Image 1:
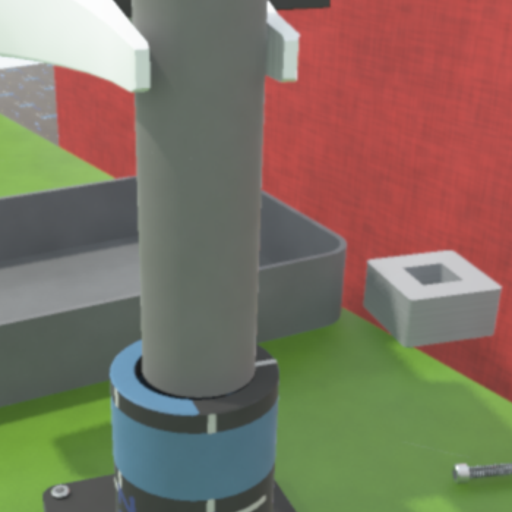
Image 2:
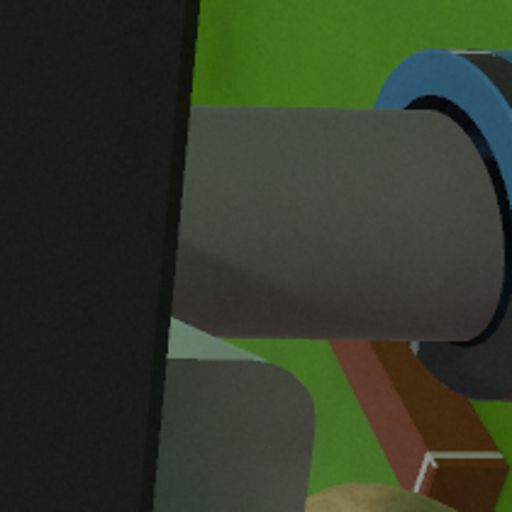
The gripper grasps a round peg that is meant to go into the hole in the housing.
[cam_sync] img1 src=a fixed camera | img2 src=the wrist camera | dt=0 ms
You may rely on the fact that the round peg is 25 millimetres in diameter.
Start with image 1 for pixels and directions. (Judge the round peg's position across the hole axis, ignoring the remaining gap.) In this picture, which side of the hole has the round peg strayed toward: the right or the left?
It has strayed toward the right.
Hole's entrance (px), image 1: (194, 368)
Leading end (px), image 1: (198, 367)
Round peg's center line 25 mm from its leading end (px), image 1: (199, 263)
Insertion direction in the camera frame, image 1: [0.00, 0.88, 0.48]
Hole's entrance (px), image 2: (441, 216)
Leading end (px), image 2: (437, 222)
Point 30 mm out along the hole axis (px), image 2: (177, 212)
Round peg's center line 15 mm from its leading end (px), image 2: (306, 219)
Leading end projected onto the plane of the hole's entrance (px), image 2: (438, 222)
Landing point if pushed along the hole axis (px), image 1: (198, 368)

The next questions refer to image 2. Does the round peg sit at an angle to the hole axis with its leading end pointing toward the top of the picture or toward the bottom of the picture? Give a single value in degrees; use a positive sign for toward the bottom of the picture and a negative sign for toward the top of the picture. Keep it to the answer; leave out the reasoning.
0
